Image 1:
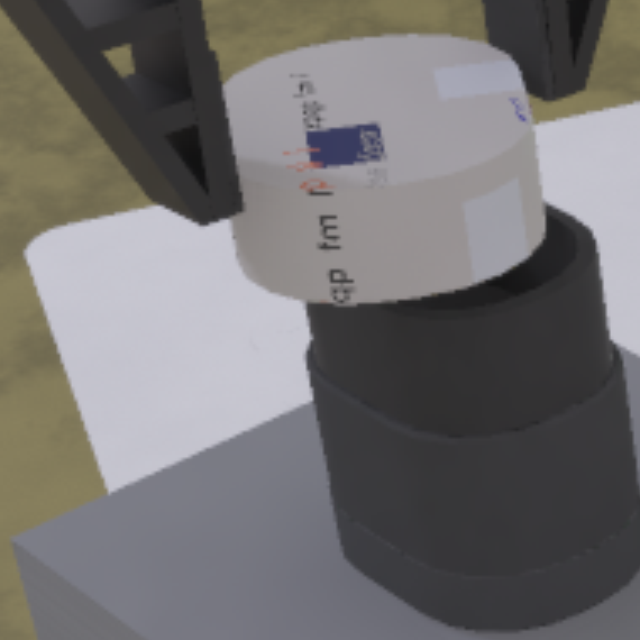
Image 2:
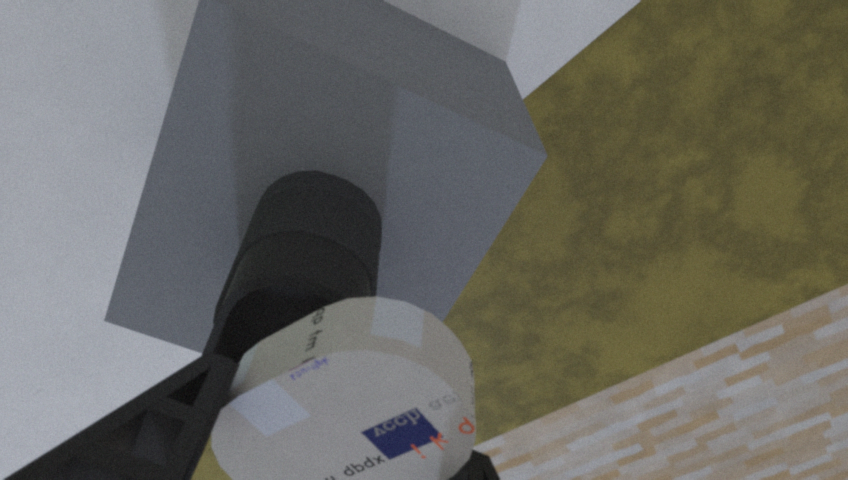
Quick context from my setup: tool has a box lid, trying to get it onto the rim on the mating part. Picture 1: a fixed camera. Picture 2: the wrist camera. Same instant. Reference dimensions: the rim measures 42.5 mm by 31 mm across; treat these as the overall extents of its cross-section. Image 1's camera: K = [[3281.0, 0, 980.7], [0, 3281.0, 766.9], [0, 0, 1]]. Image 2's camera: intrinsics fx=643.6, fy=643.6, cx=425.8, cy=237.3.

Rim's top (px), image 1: (443, 242)
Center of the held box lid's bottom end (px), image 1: (388, 219)
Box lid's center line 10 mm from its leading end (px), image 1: (376, 141)
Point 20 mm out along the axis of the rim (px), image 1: (420, 98)
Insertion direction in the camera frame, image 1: [0.05, 0.80, 0.60]
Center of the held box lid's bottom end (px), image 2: (352, 385)
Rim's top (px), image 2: (281, 357)
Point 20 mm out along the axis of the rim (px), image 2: (262, 428)
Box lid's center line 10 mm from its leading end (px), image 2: (344, 424)
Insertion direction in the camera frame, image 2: [-0.02, -0.52, 0.86]
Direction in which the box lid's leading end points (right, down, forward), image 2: [0.05, -0.53, 0.84]
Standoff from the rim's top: 12.0 mm
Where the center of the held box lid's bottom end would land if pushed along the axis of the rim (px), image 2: (357, 344)
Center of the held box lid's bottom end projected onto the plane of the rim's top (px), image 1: (403, 306)

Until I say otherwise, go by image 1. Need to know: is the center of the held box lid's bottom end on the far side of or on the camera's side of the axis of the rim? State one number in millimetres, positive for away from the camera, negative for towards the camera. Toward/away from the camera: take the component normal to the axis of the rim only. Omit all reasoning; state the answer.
-15.5

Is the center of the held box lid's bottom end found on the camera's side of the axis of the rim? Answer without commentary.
Yes

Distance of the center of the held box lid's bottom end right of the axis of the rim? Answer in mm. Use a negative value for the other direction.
-6.3

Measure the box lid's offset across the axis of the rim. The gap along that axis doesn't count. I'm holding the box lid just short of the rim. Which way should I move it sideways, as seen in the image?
Right.

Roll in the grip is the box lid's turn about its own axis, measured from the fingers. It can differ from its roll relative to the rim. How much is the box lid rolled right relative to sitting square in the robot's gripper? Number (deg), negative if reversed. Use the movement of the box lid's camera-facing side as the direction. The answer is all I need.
-29.8

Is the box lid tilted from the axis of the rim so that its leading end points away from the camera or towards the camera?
Towards

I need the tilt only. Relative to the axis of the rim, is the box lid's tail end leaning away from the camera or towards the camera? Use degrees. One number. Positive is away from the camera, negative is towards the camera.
3.8

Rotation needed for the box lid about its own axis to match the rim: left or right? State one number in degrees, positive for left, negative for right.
-29.8

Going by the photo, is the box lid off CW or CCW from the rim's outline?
It's off 29.8° CW.
